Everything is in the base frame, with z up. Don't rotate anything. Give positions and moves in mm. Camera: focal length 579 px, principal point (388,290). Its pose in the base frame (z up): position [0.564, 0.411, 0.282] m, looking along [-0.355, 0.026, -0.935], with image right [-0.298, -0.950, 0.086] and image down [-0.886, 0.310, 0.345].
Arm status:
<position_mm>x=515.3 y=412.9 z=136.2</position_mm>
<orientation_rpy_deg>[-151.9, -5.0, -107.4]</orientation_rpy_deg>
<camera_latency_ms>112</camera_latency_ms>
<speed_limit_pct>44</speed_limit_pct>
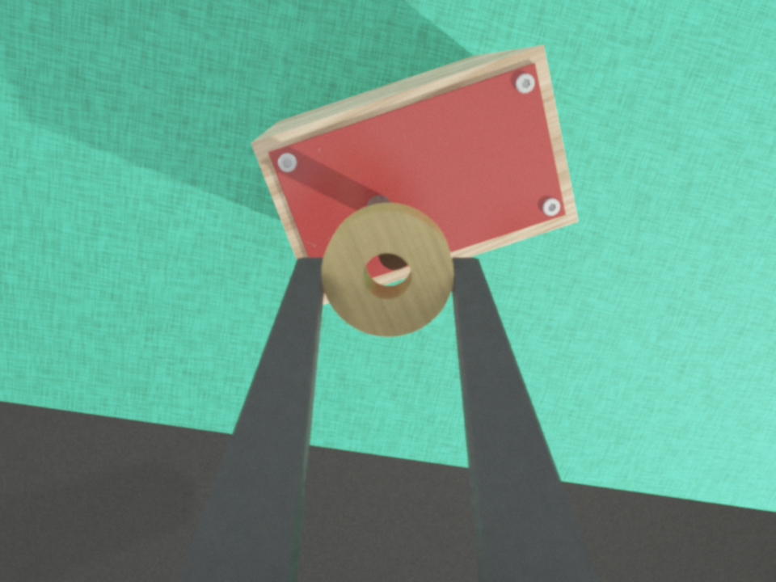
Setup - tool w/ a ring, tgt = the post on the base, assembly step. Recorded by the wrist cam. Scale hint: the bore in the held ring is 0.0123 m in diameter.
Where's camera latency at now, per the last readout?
112 ms
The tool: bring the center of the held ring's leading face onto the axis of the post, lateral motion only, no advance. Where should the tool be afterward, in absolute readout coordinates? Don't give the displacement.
x=516.2 y=410.3 z=136.2
